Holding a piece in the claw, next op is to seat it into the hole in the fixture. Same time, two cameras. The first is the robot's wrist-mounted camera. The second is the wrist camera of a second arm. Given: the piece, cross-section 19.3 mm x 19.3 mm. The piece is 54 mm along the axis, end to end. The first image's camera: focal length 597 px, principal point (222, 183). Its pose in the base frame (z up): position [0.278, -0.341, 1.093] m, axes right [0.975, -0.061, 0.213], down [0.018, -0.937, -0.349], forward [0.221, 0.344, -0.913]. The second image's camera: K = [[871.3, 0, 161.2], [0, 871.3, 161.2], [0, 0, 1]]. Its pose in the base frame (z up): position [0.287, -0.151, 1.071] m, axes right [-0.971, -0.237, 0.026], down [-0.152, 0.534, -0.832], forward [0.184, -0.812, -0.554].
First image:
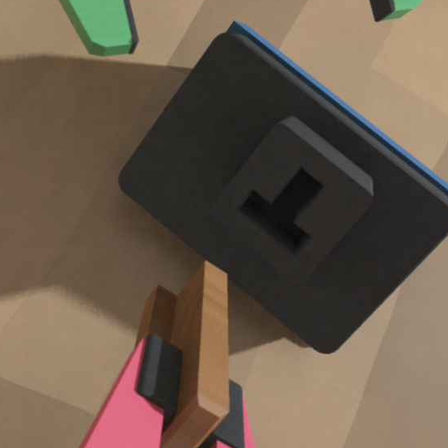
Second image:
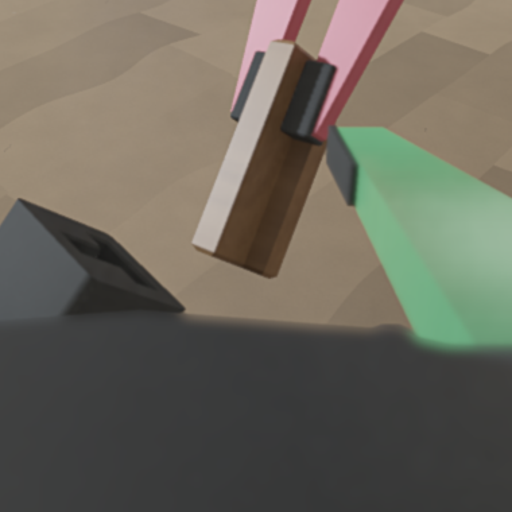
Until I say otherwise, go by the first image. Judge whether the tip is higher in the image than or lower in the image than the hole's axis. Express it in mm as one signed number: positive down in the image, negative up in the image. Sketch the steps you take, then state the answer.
Tip at (195, 291), hole at (288, 205)
Gap along the axis ≈ 10.7 mm
Pushed straight in, it lands at (205, 277)
Its miss has a component of 77.7 px down in the image
Scale that way ≈ 3.46 px/mm
Offset = 77.7 / 3.46 = 22.5 mm
=> 22.5

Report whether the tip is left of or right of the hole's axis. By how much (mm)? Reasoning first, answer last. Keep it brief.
Tip at (195, 291), hole at (288, 205)
Gap along the axis ≈ 10.7 mm
Pushed straight in, it lands at (205, 277)
Its miss has a component of 82.6 px left
Scale that way ≈ 3.55 px/mm
Offset = 82.6 / 3.55 = 23.3 mm
=> 23.3 mm left

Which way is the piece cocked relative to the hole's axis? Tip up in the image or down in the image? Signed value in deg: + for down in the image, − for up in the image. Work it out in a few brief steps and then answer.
Tip at (195, 291)
50 mm back along its center line: (184, 424)
If it were straight, that would be at (122, 388)
The difference has a component of 33.7 px down in the image
At about 4.79 px/mm, that's 33.7 / 4.79 = 7.0 mm
Its back end leans asin(7.0 / 50) = 8° that way, so its tip points up in the image
=> -8
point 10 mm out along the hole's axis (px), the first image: (283, 214)
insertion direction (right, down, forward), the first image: [0.23, -0.20, 0.95]
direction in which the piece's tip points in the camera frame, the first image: [0.00, -0.34, 0.94]
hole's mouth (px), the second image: (102, 253)
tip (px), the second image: (223, 261)
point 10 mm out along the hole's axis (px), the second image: (127, 216)
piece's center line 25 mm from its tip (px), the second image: (260, 164)
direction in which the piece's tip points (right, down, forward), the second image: [-0.37, 0.93, -0.07]
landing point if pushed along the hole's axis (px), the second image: (198, 296)

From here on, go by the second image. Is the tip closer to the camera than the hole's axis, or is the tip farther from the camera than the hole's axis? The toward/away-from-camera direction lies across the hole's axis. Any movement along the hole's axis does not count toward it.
farther

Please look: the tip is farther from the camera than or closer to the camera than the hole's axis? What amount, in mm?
21.8 mm farther
